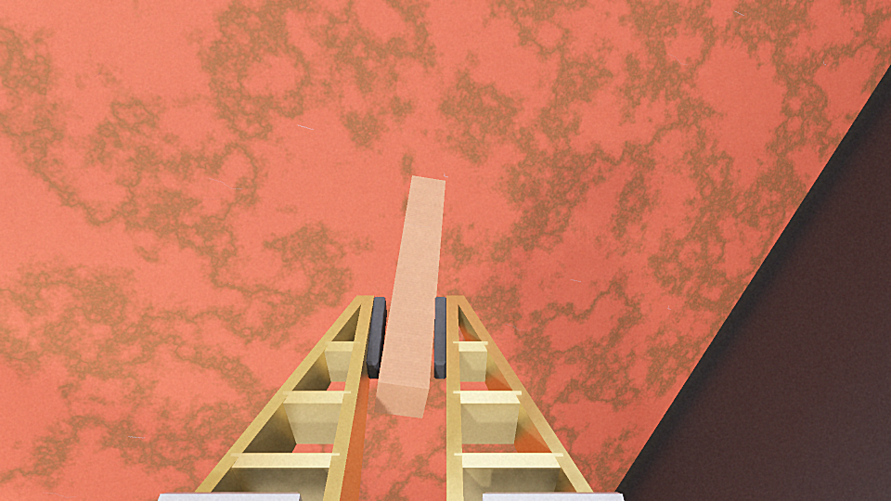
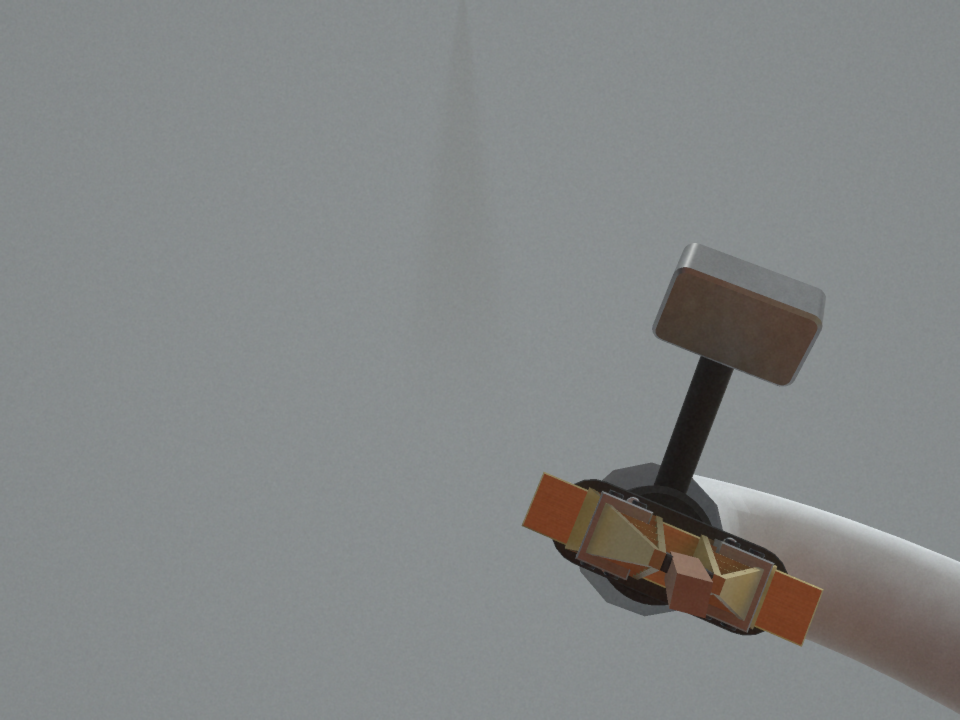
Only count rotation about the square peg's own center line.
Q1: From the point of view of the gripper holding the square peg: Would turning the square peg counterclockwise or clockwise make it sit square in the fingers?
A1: counterclockwise
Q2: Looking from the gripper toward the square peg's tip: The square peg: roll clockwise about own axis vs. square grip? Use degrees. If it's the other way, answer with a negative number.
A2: 9
